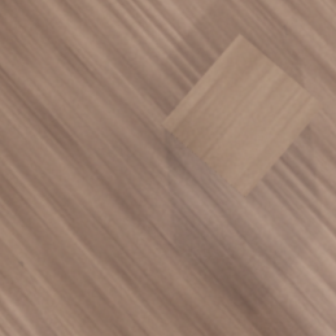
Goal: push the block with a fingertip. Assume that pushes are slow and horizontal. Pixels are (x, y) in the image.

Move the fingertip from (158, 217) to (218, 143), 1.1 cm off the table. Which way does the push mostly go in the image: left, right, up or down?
up

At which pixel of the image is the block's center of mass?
(239, 116)

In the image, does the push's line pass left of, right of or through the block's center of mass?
Through it

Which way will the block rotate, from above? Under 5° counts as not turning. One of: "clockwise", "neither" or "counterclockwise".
neither
